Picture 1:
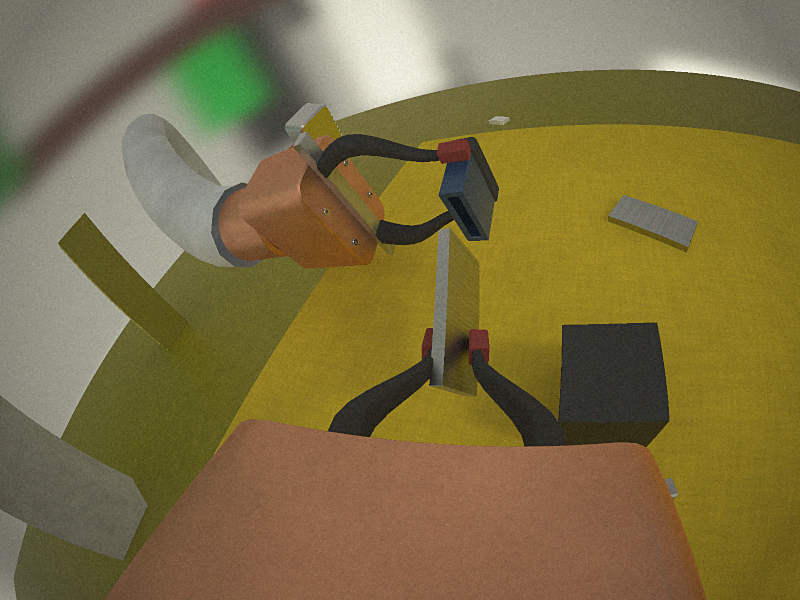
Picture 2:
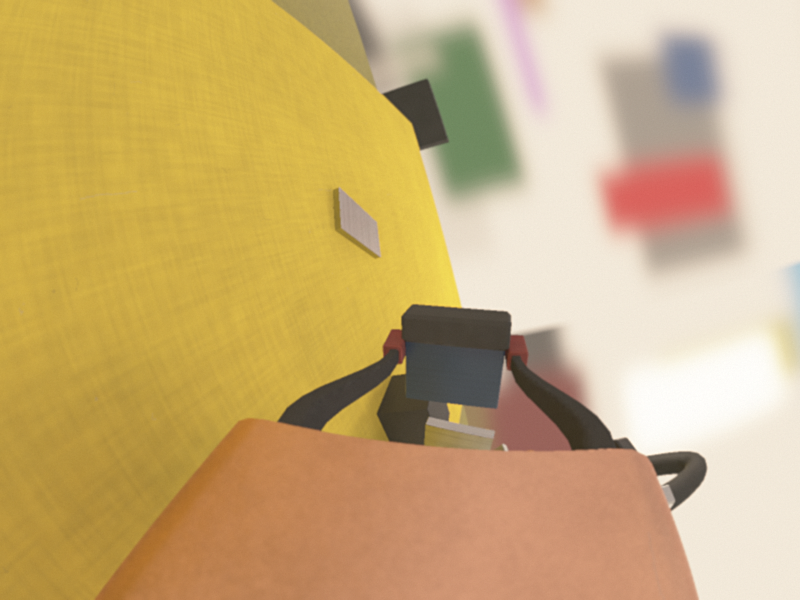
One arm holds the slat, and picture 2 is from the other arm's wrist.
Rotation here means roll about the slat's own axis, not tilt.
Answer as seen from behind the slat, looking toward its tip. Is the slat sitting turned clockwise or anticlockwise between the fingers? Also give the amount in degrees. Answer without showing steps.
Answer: 24 degrees anticlockwise
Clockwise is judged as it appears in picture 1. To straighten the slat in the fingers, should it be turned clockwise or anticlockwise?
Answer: Clockwise
